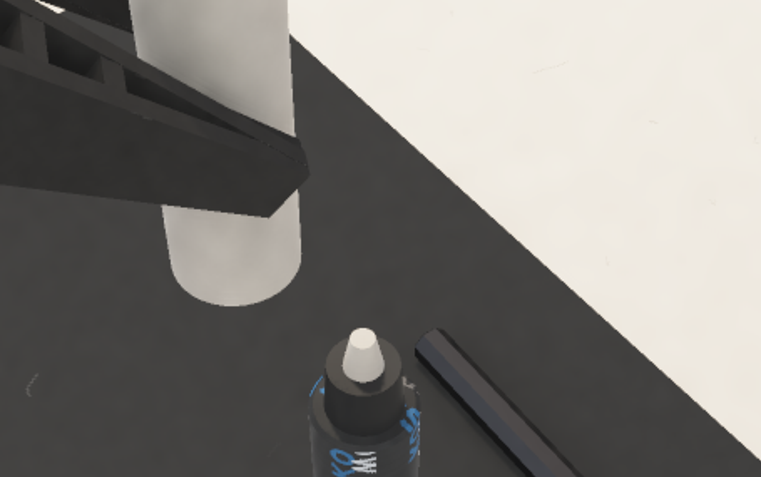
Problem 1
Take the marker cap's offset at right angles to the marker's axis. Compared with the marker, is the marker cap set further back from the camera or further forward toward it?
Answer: Further back
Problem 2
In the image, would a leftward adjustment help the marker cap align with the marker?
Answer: No
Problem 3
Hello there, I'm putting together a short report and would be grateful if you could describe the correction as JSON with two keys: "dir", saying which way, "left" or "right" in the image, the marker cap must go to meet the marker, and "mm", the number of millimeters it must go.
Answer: {"dir": "right", "mm": 13.6}
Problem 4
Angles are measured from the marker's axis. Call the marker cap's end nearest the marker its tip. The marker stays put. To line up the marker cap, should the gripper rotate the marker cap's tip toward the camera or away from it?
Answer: Rotate the tip 2° away from the camera.
